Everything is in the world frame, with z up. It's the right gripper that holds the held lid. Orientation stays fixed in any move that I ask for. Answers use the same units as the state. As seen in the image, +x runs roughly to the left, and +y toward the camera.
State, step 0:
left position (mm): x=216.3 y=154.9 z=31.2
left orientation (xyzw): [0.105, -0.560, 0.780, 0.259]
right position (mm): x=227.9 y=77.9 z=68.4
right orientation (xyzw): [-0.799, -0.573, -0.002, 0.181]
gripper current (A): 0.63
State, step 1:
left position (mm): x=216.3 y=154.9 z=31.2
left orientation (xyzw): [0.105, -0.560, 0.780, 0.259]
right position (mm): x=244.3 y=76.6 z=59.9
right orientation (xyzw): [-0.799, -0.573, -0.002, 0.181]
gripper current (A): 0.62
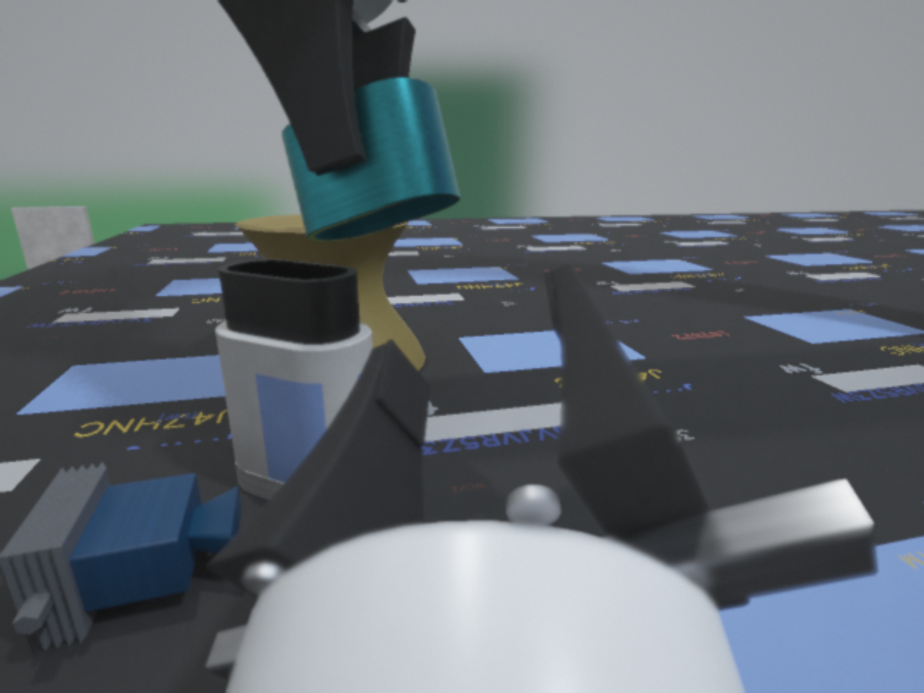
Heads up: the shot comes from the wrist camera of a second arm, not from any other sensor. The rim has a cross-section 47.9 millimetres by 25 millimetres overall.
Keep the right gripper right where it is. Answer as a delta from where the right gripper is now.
x=0.0 y=0.0 z=0.0

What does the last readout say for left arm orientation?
[0.105, -0.560, 0.780, 0.259]
